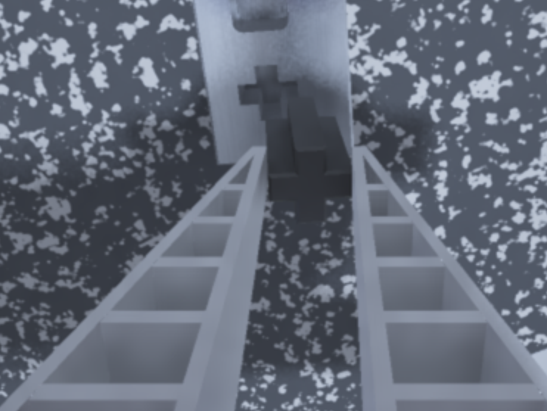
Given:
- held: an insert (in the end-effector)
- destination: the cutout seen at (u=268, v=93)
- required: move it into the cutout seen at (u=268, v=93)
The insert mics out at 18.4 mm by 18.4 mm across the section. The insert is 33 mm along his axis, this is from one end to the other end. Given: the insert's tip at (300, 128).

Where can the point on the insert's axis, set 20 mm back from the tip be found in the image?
(306, 161)
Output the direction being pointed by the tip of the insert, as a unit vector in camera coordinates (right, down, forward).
[-0.12, -0.31, 0.94]
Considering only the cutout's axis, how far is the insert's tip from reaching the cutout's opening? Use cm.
3.1 cm
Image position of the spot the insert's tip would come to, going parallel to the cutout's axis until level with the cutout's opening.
(301, 84)
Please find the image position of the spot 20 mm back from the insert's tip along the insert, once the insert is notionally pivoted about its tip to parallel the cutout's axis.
(299, 165)
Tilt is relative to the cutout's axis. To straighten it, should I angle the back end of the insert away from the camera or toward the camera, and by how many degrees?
Away from the camera, 4 degrees
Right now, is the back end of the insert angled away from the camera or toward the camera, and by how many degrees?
Toward the camera, 4 degrees
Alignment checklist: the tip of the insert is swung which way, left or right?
left
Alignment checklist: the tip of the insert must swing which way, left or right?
right
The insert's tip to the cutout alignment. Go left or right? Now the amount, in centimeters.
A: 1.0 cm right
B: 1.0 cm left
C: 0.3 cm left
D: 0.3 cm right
B
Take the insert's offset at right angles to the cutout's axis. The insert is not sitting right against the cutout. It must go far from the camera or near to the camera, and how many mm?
Far from the camera, by 4 mm.
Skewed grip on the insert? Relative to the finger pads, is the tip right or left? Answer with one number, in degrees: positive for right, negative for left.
-7
